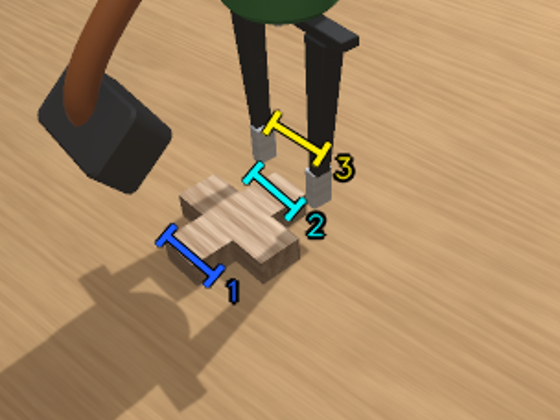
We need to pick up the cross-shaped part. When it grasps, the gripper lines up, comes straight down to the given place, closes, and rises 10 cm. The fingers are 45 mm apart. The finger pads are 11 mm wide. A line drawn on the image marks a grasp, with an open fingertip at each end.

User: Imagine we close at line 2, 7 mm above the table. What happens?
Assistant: A finger hits the cross-shaped part on the way in.
